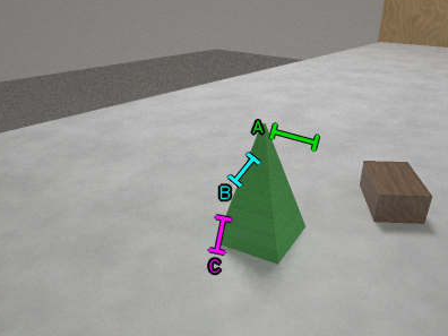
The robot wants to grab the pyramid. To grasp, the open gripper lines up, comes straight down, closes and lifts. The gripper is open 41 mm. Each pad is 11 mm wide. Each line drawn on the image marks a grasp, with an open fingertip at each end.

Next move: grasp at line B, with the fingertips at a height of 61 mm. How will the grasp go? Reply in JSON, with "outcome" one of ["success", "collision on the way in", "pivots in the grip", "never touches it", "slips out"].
{"outcome": "success"}
